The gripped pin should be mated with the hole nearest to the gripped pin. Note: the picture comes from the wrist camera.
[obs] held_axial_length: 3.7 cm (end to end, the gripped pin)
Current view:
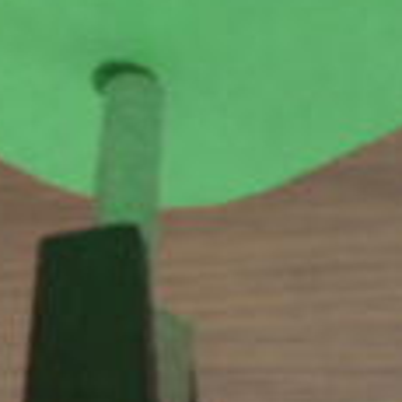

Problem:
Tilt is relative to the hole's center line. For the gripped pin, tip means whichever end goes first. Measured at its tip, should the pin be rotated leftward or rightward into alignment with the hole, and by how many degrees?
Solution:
Rightward, 6.3°
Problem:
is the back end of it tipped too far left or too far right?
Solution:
right
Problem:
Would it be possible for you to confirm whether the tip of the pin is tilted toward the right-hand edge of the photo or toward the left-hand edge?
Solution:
It is tilted toward the left-hand edge.
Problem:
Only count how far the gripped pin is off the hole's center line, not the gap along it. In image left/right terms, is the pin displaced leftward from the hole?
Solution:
No
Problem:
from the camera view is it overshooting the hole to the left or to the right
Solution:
to the right
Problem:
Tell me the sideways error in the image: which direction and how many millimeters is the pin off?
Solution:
Right, 1.0 mm
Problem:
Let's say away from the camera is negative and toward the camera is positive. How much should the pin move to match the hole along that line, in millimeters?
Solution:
-1.0 mm
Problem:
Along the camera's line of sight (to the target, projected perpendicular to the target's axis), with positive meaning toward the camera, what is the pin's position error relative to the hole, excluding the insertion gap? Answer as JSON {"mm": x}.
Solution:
{"mm": 1.0}
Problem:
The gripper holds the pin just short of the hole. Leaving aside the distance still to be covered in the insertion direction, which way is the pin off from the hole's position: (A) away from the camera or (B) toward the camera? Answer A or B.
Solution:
B
